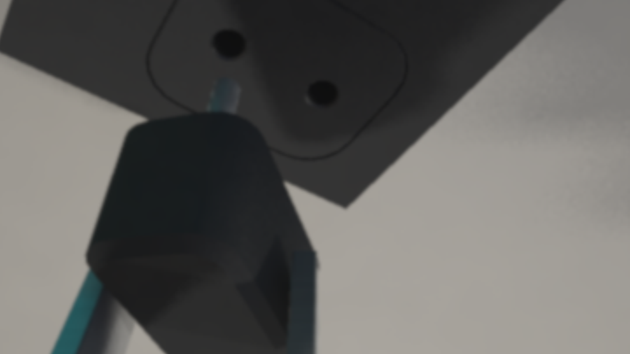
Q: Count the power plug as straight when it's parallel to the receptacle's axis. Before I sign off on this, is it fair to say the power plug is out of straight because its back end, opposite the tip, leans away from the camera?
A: Yes
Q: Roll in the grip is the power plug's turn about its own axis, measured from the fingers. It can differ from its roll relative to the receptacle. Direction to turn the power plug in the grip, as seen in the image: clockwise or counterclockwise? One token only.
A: clockwise
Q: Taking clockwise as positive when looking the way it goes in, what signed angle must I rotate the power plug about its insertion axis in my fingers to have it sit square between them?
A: 14°
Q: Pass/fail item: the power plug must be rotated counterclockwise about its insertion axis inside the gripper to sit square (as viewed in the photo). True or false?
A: False
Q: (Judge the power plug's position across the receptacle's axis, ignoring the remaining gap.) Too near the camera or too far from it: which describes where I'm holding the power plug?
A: Too far from it.
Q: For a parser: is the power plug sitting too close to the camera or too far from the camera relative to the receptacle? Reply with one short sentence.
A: It is too far from the camera.
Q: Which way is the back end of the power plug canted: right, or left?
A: It's canted left.
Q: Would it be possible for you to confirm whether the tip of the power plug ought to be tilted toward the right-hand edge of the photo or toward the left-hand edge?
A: It ought to be tilted toward the left-hand edge.
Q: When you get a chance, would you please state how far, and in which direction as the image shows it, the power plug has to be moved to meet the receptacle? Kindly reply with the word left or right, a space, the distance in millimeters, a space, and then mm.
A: right 4.5 mm
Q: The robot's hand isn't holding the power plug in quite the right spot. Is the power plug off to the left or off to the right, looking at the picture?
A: It's off to the left.
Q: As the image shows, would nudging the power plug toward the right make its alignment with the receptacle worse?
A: No
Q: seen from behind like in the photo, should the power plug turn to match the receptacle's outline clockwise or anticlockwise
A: anticlockwise
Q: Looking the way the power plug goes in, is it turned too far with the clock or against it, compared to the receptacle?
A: With it
